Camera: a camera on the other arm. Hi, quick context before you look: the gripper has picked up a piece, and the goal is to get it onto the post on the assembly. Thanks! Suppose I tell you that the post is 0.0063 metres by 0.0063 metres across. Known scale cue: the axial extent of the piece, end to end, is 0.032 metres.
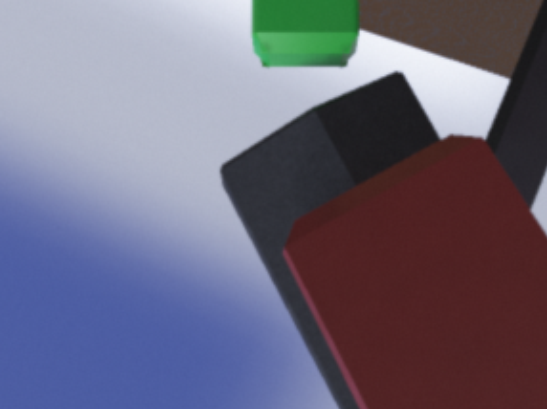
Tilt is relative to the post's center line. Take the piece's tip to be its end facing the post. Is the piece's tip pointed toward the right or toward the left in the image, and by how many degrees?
Toward the left, 29°
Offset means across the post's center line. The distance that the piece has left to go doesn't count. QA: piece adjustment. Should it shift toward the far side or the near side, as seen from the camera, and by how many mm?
Near side, 6 mm
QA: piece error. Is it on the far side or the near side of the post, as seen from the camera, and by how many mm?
Far side, 6 mm
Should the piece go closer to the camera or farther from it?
Closer
